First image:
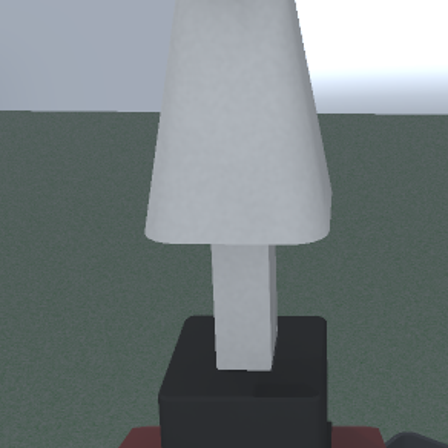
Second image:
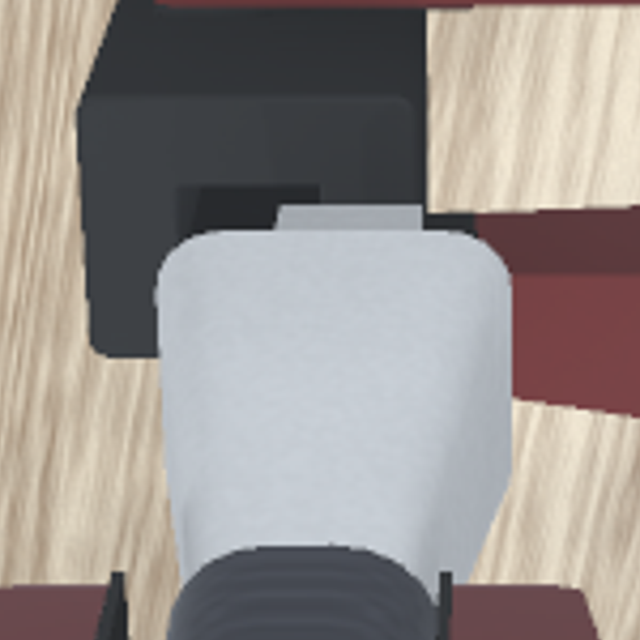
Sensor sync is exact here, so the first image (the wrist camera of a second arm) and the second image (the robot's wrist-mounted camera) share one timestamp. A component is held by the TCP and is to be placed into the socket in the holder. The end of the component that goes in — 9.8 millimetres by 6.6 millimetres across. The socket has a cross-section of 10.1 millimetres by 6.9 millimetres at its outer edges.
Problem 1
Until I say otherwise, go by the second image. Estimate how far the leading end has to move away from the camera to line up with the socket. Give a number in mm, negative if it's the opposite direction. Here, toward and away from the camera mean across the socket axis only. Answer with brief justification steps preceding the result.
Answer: The second image: leading end at x=352, y=246, socket at x=249, y=231
The first image: leading end at x=248, y=351, socket at x=248, y=352
Let g be the gap along the axis, d the offset away from the second image's camera, and s the offset to the right in the second image
s ≈ 7.2 mm
In the second image it looks -0.3 mm out along the axis: 0.45 g + 0.89 d - 0.04 s = -0.3
In the first image it looks 0.1 mm out along the axis: 0.89 g + 0.13 d - 0.45 s = 0.1
Solving: g = 4.1 mm, d = -2.1 mm
So: 2.1
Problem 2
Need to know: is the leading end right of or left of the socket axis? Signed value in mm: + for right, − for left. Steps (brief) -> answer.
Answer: Leading end at x=352, y=246, socket at x=249, y=231
Gap along the axis ≈ 4.1 mm
Pushed straight in, it lands at x=355, y=220
Its miss has a component of 103.4 px right
Scale that way ≈ 14.28 px/mm
Offset = 103.4 / 14.28 = 7.2 mm
So: 7.2
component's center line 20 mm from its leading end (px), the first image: x=243, y=200
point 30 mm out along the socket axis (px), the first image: x=240, y=135
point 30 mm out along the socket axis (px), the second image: x=203, y=452
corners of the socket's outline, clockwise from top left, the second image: x=175, y=187, x=319, y=186, x=322, y=275, x=179, y=275
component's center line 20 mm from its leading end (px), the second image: x=335, y=390
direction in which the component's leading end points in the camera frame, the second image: [-0.01, -0.35, 0.94]
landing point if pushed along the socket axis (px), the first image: x=249, y=381
